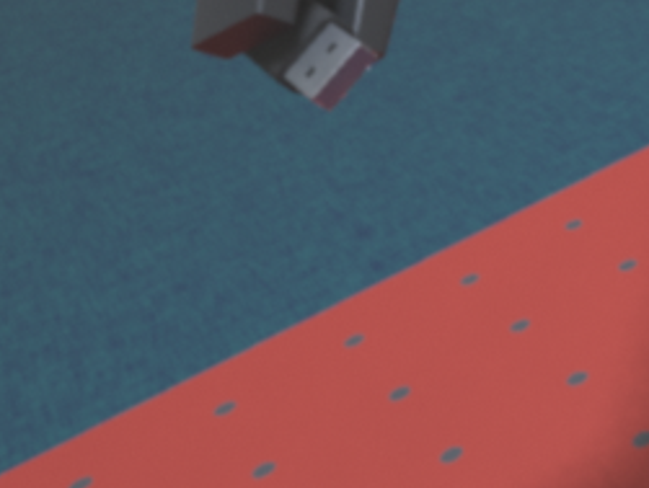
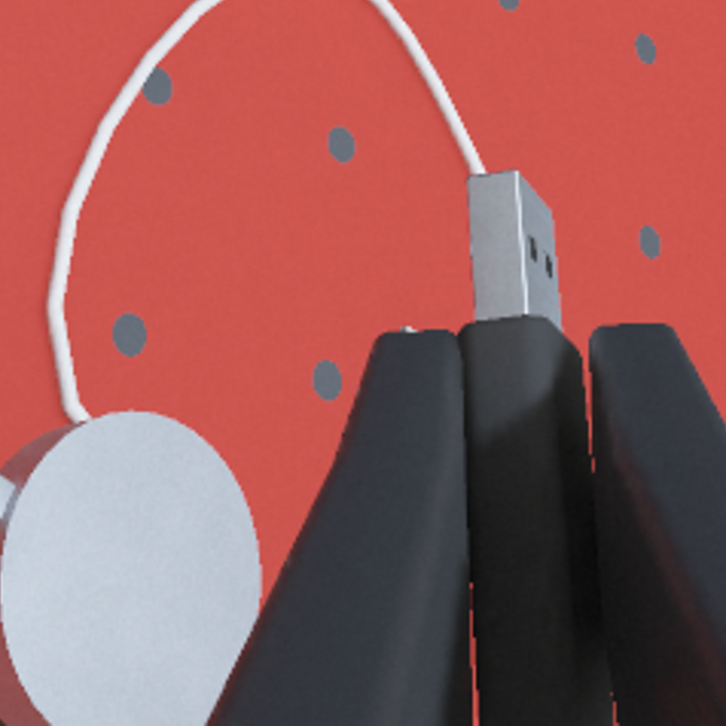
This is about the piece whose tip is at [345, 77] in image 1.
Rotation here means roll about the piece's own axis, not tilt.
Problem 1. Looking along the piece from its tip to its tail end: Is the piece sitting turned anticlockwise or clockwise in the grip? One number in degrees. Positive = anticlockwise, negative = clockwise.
-15

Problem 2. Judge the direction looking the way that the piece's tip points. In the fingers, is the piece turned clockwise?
No

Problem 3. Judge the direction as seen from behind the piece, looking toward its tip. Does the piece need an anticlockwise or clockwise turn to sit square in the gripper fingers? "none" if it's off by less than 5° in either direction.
Clockwise

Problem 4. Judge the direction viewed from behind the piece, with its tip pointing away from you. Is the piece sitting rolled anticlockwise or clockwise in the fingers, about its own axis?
Anticlockwise
